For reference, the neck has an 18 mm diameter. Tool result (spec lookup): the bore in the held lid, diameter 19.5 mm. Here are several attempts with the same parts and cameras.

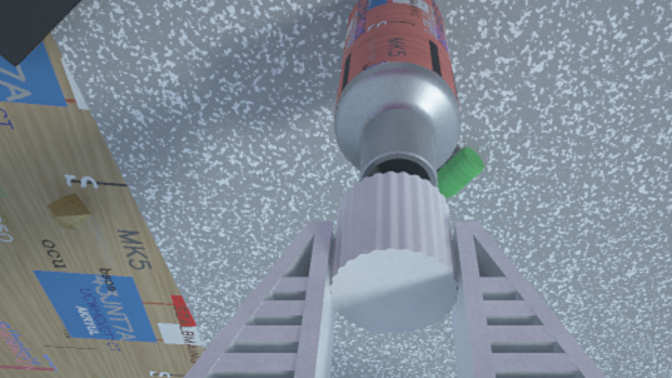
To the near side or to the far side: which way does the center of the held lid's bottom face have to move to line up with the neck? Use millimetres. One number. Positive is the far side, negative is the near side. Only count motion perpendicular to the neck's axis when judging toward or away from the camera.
-1.5
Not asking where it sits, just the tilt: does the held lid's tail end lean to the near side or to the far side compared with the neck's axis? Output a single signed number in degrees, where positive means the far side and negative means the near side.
0

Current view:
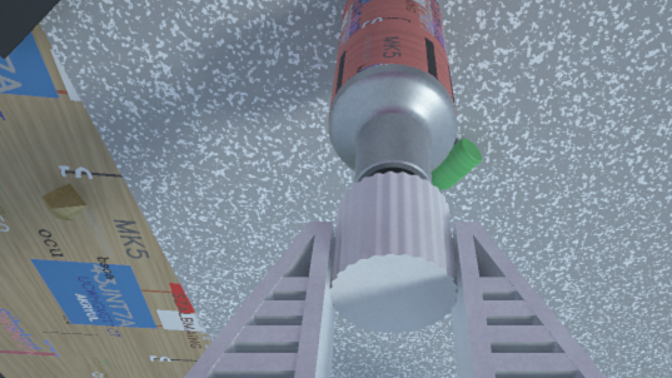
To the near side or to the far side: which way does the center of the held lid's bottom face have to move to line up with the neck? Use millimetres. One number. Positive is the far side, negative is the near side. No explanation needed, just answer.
0.0
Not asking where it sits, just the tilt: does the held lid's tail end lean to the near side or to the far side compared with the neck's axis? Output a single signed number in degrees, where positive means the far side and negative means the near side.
0

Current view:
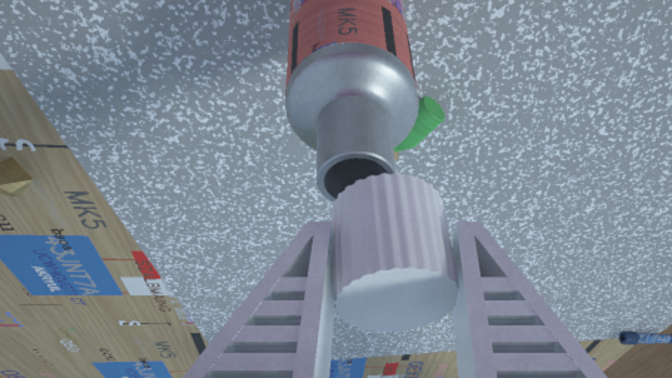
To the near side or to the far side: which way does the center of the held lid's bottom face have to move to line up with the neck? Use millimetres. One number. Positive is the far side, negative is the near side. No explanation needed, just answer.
-0.2
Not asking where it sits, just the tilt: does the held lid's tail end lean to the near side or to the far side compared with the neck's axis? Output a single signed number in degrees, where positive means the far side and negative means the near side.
0

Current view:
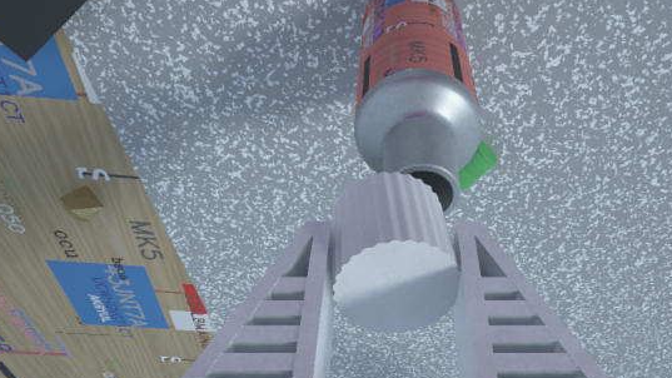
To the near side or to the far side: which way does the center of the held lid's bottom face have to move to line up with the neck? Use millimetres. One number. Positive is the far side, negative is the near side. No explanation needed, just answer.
0.7
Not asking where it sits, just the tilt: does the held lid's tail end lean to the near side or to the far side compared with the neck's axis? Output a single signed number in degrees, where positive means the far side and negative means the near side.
-7

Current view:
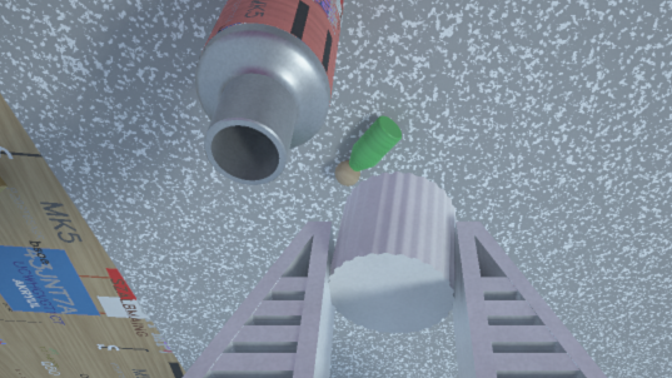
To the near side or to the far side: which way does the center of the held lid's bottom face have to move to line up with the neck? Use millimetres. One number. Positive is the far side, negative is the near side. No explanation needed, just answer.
-0.8

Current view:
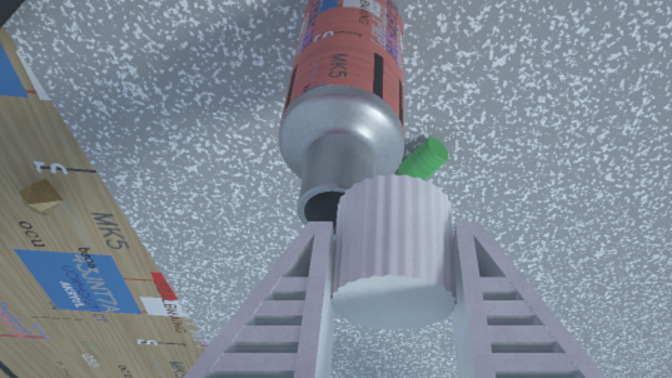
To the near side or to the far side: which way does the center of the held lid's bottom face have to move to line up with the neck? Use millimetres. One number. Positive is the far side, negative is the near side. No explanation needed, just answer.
9.6
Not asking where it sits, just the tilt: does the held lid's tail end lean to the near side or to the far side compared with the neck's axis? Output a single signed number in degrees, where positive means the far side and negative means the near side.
8

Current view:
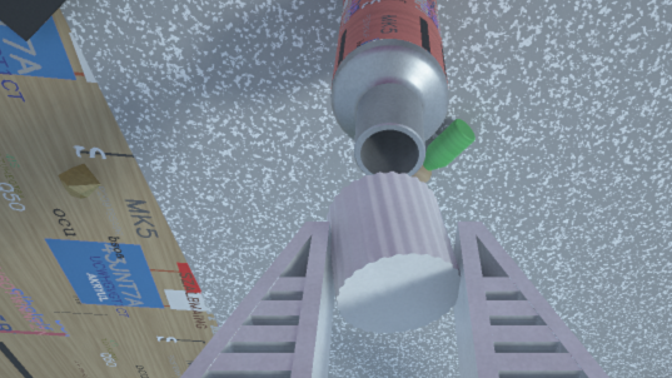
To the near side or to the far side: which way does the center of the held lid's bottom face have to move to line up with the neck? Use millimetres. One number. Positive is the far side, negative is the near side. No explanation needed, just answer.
1.6
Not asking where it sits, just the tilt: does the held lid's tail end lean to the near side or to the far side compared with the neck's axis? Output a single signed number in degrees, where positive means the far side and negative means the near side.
0

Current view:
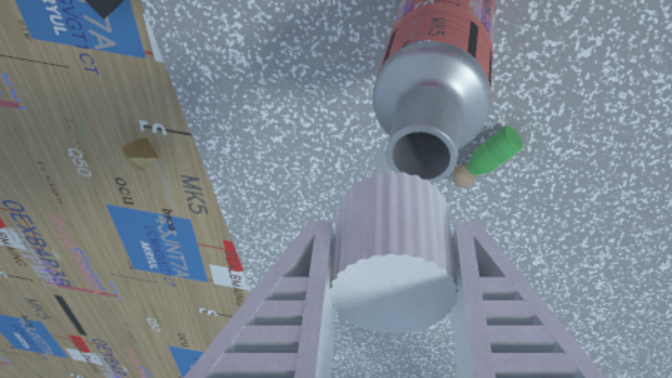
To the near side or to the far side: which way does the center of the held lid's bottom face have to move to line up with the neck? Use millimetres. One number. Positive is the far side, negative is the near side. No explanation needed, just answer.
2.0
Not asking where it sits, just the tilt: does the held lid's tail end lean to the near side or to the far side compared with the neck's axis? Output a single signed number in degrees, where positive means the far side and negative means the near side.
-1
